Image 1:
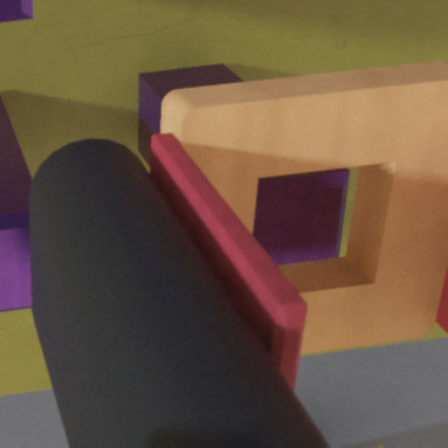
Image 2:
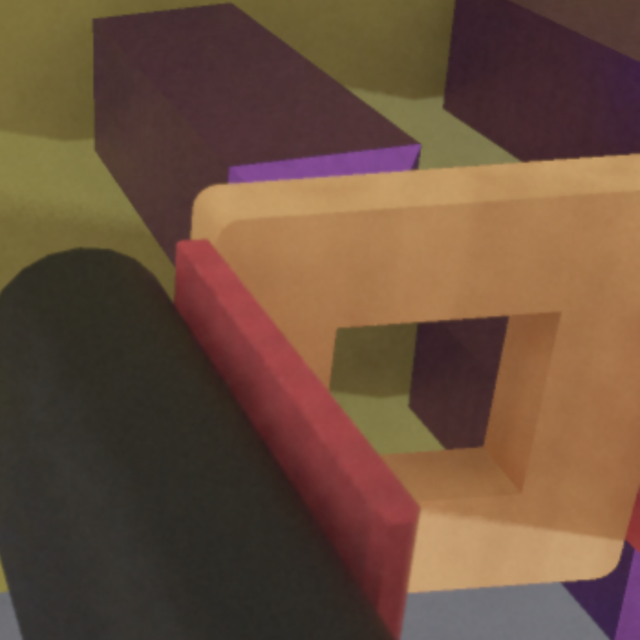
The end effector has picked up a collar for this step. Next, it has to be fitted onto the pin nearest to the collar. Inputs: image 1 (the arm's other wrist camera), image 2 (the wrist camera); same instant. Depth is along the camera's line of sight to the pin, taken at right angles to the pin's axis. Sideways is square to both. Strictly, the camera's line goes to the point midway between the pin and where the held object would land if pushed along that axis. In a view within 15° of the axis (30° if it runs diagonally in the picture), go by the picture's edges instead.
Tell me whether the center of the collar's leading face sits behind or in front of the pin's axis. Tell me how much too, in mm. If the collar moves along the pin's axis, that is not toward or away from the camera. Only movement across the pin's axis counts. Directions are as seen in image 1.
In front, 6.1 mm
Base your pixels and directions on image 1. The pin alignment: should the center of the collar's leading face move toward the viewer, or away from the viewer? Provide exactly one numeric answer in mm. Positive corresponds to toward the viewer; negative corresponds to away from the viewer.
-6.1
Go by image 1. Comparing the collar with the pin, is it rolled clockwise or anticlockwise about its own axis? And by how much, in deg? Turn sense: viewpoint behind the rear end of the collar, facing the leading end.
Clockwise, 2 degrees
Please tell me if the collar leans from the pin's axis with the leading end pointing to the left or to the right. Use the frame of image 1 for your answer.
Left
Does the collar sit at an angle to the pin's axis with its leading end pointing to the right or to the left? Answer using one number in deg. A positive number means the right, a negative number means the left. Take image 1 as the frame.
-3
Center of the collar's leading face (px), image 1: (291, 207)
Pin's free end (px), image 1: (293, 233)
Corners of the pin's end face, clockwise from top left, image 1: (250, 199), (343, 187), (333, 267), (245, 278)
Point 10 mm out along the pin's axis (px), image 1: (346, 293)
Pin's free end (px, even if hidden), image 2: (326, 251)
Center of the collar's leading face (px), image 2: (398, 369)
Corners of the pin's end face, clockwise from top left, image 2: (254, 190), (409, 171), (394, 310), (247, 328)
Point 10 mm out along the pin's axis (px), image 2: (405, 335)
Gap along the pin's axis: 4.5 mm
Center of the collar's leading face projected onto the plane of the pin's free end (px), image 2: (364, 332)
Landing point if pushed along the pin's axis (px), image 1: (269, 184)
